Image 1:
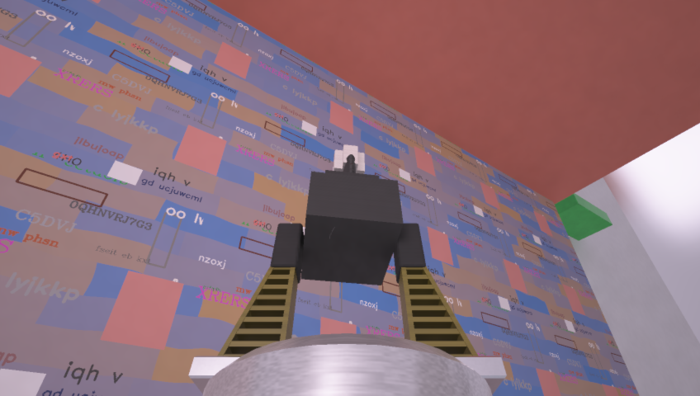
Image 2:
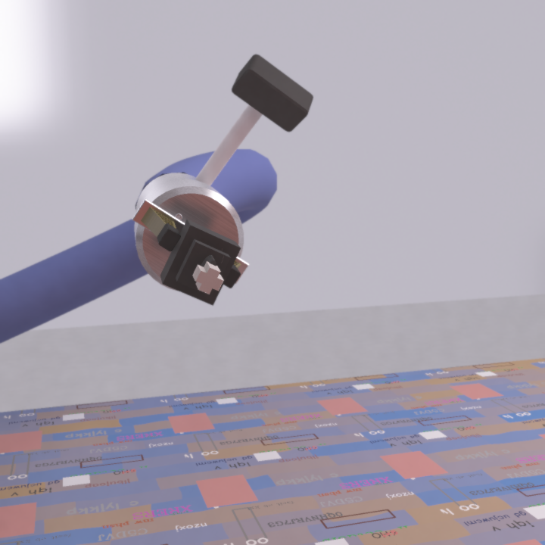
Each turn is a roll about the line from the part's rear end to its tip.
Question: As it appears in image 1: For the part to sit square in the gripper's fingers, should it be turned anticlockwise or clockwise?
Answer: Anticlockwise
